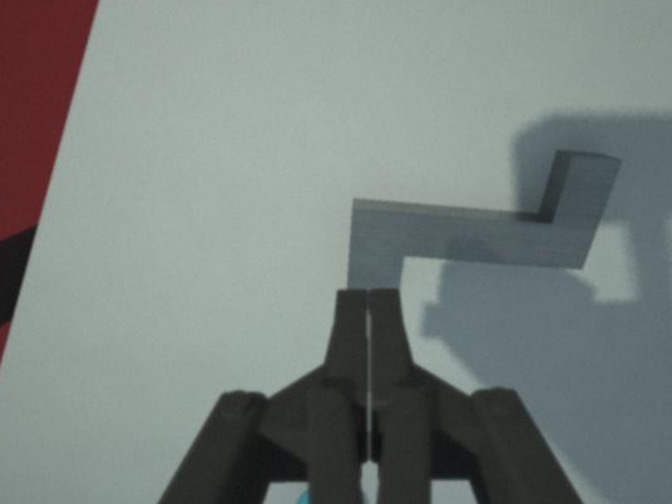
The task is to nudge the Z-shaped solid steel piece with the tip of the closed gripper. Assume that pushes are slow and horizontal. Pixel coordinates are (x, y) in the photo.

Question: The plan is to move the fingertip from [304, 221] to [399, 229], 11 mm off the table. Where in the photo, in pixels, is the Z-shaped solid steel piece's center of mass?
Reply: [468, 234]

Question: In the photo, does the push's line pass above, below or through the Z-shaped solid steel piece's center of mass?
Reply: Through it

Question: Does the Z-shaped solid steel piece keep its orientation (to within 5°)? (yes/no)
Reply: yes
